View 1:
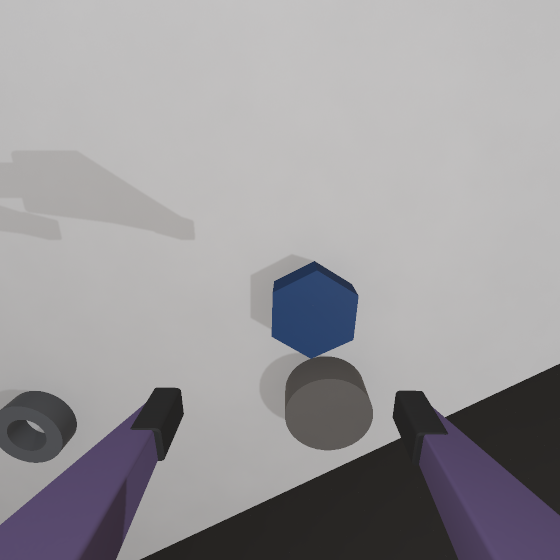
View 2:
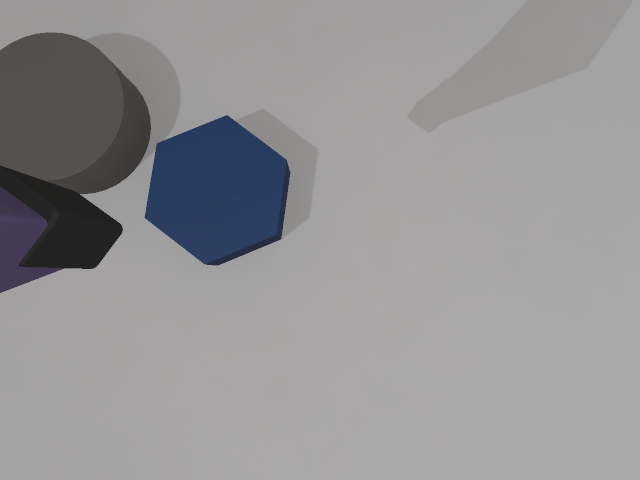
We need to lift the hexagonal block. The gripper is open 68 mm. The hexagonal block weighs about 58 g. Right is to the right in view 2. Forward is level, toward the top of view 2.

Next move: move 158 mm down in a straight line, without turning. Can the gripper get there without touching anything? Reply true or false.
false
